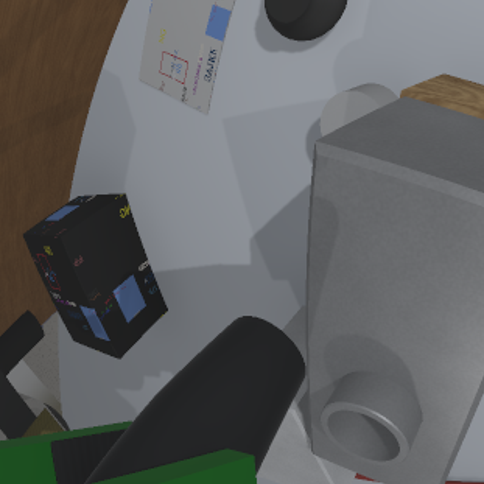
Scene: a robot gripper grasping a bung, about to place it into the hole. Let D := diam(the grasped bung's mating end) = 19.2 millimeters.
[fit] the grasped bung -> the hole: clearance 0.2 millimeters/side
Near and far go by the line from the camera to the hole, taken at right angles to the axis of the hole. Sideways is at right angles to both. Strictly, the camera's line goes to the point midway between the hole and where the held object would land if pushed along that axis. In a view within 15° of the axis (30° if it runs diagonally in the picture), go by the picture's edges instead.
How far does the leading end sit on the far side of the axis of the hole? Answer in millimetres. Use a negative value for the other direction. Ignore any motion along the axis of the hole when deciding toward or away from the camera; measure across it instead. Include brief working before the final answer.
Leading end at (266, 353), hole at (362, 437)
Gap along the axis ≈ 15.3 mm
Pushed straight in, it lands at (308, 302)
Its miss has a component of 82.6 px nearer to the camera
Scale that way ≈ 2.62 px/mm
Offset = 82.6 / 2.62 = 31.5 mm
=> -31.5
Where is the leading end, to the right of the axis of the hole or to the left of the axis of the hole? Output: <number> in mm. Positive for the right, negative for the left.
-25.7
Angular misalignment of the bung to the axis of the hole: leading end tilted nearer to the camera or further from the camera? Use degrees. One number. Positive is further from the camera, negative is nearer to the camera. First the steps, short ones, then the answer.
If it were straight, the bung would be seen about 57° from end-on
It's seen about 56° from end-on
Its back end leans 57 - 56 = 1° nearer to the camera, so its leading end points further from the camera
=> 1
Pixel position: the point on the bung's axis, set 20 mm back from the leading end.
(201, 441)
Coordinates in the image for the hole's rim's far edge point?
(350, 451)
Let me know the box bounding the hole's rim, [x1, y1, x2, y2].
[327, 410, 399, 461]
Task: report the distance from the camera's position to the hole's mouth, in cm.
11.5 cm
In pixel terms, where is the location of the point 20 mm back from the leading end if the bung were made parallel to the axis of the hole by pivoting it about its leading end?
(200, 442)
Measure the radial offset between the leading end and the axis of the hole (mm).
40.6 mm
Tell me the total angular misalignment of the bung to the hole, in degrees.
1 deg
